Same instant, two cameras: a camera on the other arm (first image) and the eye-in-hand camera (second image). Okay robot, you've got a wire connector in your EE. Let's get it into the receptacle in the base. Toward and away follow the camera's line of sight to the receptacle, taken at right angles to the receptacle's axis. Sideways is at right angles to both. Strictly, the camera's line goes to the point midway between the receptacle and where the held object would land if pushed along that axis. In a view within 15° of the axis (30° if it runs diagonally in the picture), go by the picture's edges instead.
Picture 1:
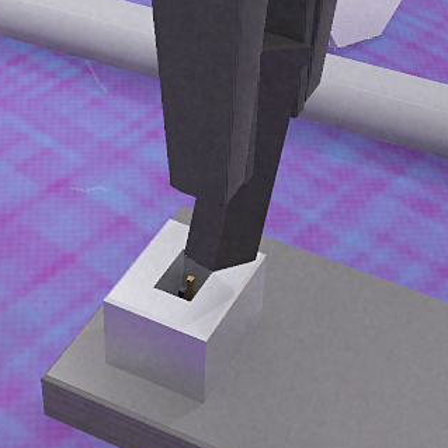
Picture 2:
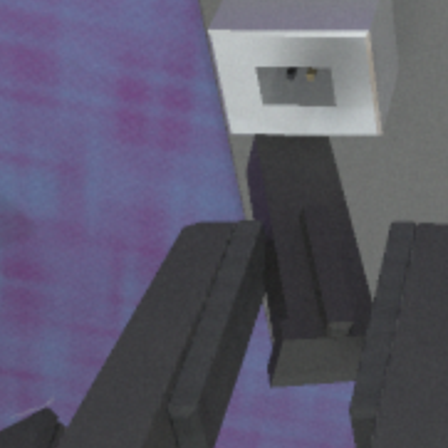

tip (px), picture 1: (219, 259)
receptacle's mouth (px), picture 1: (186, 274)
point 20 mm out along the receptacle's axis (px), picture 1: (190, 137)
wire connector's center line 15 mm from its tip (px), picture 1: (248, 133)
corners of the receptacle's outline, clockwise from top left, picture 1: (183, 248), (220, 262), (190, 302), (152, 287)
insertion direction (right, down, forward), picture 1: [-0.05, 0.74, 0.67]
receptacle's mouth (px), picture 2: (296, 86)
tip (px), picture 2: (287, 151)
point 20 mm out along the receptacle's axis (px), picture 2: (238, 242)
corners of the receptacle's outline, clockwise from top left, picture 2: (255, 67), (330, 67), (336, 106), (262, 105)
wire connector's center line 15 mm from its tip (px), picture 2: (311, 265)
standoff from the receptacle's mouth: 4.6 mm
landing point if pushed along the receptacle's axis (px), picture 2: (298, 119)
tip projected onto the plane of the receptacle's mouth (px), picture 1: (218, 288)

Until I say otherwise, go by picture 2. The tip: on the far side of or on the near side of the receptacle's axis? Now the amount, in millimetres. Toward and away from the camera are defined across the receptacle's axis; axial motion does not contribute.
4.0 mm to the far side

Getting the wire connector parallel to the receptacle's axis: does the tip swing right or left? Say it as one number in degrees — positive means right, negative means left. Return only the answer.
20

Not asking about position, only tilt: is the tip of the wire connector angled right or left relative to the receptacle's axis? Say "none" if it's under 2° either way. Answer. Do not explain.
left

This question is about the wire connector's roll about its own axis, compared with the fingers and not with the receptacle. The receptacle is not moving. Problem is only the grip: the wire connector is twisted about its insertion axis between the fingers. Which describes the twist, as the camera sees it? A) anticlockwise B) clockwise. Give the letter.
B

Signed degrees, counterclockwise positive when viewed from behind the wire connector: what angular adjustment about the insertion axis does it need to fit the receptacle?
+19
